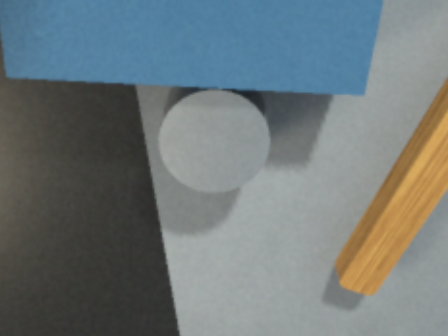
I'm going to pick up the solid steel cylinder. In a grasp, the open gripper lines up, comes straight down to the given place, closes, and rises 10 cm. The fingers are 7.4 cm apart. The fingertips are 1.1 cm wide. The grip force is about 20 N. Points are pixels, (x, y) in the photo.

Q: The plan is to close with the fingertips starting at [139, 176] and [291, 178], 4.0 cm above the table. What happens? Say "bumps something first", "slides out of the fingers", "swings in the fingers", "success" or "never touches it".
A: never touches it
